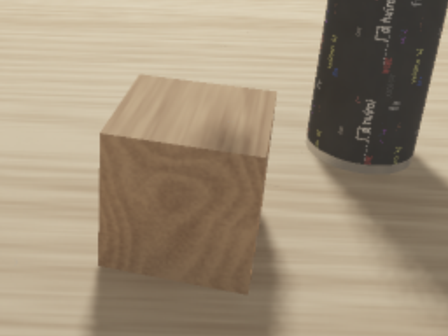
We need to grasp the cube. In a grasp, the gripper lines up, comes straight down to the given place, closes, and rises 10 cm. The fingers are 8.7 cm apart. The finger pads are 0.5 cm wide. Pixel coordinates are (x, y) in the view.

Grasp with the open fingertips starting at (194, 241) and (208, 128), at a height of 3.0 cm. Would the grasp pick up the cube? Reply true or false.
true
